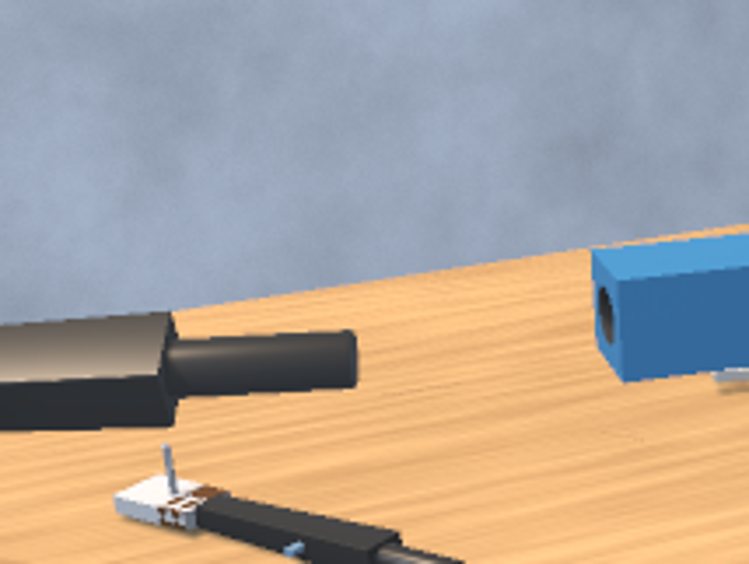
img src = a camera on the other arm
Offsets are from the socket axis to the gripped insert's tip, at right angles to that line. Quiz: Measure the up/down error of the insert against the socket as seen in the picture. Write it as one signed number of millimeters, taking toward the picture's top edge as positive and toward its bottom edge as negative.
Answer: -1.2 mm

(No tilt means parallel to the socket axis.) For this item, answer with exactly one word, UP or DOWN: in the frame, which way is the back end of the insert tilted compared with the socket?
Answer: UP

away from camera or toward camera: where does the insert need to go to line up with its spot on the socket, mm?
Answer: away from camera, 15.2 mm

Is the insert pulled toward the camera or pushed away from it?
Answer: pulled

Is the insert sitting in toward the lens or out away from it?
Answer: in

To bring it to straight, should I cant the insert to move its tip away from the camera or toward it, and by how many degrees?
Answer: Tip away from the camera, 11°

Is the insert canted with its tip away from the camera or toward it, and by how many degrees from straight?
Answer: Tip toward the camera, 11°
